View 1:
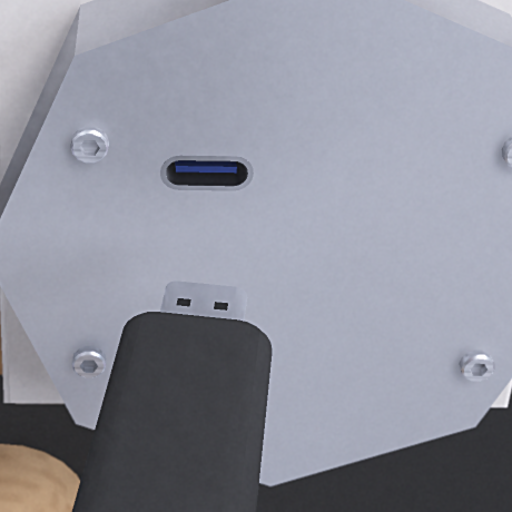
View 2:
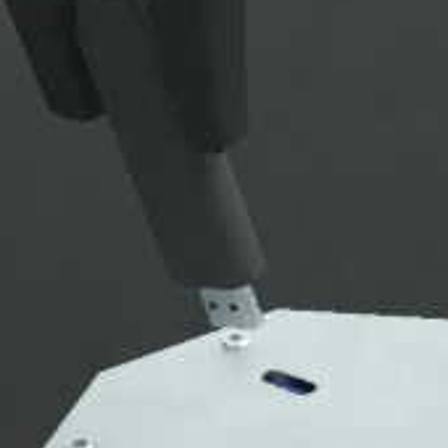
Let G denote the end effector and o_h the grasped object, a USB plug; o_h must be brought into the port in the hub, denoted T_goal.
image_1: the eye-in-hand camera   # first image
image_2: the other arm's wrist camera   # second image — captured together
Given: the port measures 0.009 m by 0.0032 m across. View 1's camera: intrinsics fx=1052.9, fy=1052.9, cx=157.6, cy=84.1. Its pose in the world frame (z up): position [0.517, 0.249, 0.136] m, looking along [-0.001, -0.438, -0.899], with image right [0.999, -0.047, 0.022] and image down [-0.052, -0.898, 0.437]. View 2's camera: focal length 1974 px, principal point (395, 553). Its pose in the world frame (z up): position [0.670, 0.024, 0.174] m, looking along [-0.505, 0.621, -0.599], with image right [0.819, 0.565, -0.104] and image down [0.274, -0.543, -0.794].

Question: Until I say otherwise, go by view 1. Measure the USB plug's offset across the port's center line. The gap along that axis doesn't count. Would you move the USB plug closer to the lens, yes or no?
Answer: Yes
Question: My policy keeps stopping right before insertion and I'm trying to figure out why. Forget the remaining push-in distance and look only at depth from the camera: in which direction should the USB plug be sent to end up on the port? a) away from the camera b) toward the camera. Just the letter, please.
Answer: b
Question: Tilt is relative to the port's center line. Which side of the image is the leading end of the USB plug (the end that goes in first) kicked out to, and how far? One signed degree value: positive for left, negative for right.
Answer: -11°
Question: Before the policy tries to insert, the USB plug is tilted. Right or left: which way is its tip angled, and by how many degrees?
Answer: Right, 11 degrees
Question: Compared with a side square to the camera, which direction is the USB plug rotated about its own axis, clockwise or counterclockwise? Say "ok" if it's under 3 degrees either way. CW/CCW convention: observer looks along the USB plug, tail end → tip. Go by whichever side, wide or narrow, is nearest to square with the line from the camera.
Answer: Counterclockwise
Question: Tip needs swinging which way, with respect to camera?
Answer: Away from the camera.
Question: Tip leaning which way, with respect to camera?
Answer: Toward the camera.
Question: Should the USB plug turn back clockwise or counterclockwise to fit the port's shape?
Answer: clockwise
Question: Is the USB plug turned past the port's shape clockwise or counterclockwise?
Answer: counterclockwise
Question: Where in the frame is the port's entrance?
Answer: (206, 173)
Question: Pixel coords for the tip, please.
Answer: (206, 291)
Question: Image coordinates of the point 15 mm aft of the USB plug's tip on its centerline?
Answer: (185, 402)
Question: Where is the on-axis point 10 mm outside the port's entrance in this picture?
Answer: (213, 224)
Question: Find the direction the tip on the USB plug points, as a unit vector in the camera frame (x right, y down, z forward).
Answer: [0.16, -0.49, 0.86]
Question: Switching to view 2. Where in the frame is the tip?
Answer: (238, 324)
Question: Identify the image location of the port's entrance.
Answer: (288, 382)
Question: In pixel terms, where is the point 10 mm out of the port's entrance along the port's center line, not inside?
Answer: (278, 317)
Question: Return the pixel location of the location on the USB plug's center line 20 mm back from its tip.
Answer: (184, 181)
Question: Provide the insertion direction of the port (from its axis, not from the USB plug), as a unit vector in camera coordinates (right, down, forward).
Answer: [0.10, 0.79, 0.60]
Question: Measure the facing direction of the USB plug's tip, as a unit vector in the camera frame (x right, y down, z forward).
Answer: [0.28, 0.80, 0.53]
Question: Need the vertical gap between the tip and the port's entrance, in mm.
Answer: 12
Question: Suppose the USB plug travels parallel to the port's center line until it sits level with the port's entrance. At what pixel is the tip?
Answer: (252, 405)
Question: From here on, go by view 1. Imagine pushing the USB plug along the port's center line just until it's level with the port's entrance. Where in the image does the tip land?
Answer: (199, 224)
